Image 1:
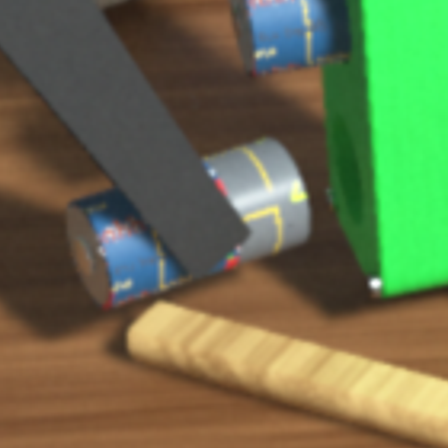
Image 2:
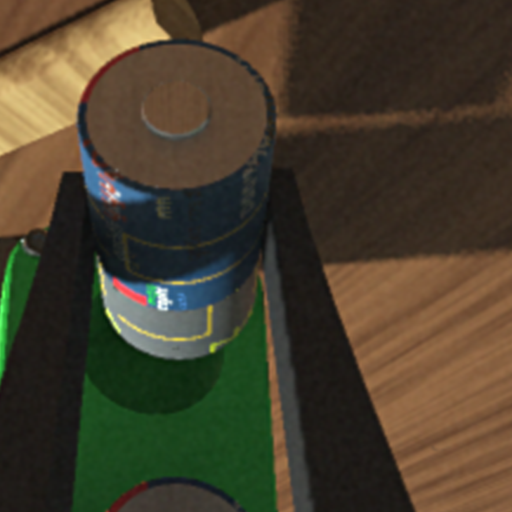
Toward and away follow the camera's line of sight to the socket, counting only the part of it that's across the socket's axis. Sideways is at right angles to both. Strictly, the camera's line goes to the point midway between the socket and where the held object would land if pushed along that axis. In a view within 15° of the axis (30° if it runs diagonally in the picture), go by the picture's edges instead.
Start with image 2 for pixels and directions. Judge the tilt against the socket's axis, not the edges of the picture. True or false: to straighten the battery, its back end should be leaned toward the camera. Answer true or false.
false

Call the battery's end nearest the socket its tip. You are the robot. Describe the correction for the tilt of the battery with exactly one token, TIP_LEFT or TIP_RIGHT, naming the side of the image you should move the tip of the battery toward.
TIP_LEFT

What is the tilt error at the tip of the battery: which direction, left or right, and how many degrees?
Right, 11.6°

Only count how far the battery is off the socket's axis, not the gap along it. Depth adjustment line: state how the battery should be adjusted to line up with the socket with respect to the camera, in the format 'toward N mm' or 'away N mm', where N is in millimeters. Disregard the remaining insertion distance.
toward 4 mm
